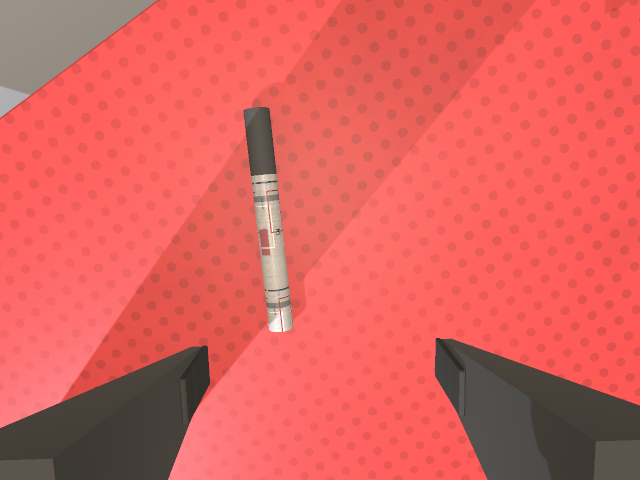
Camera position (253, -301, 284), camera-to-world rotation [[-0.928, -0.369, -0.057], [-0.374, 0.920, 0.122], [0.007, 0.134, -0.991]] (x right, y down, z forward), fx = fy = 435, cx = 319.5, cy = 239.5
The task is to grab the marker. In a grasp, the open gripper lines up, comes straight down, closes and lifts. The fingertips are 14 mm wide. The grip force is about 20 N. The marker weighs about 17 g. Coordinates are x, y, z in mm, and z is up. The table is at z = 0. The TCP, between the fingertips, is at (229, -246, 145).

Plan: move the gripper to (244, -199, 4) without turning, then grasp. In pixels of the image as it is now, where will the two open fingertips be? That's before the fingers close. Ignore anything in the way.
(215, 331) and (328, 327)

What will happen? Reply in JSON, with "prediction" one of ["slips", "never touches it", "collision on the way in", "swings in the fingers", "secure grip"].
{"prediction": "secure grip"}

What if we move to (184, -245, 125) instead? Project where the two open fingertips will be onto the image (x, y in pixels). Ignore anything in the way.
(328, 386) and (524, 380)

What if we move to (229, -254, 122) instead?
(230, 322) and (426, 316)
